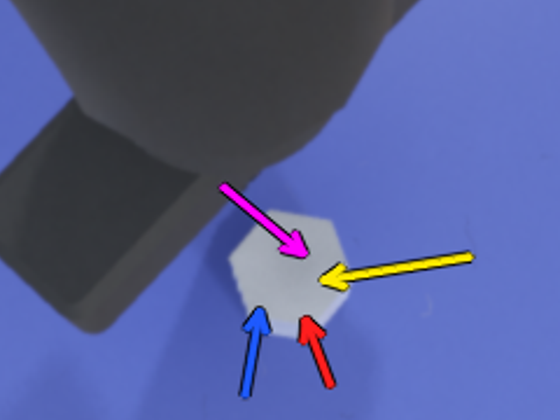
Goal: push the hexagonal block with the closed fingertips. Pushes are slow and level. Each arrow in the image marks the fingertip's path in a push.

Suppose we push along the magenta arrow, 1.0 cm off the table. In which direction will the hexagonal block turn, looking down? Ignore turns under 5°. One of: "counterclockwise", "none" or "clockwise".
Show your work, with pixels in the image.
The push goes from (223, 187) to (303, 253).
In the image, it goes mostly right.
The center of mass is at (291, 278). Projected to the push's height, it's at (290, 282).
The push's line passes above the center of mass.
Pushing right, above the center of mass, turns it clockwise.
Answer: clockwise
